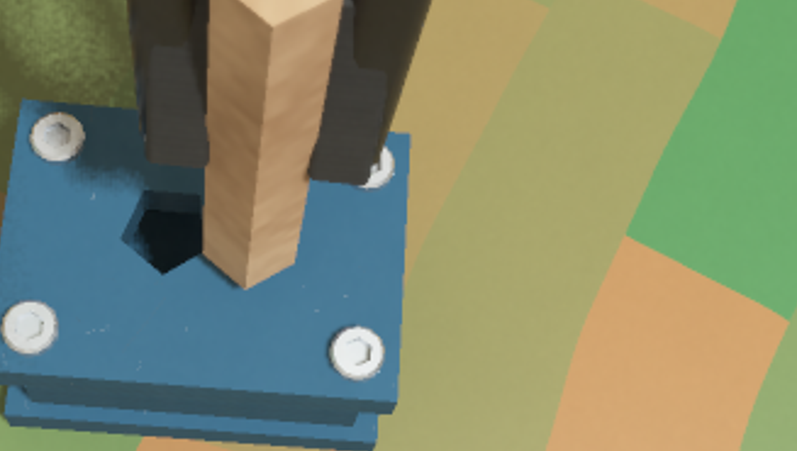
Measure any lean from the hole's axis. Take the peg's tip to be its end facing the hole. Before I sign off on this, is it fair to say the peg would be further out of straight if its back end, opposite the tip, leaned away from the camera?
Yes
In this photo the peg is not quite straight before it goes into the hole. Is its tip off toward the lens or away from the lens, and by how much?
Toward the lens, 2°
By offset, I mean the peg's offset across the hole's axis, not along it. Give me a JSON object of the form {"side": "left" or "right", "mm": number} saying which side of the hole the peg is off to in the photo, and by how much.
{"side": "right", "mm": 10.4}
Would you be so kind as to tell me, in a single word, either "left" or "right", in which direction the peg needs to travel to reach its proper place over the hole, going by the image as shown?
left
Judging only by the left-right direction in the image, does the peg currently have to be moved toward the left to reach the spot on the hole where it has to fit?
Yes
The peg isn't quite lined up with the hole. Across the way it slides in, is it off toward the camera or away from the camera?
toward
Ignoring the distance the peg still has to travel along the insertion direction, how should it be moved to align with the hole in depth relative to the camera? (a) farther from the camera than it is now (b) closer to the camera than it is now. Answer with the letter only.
a
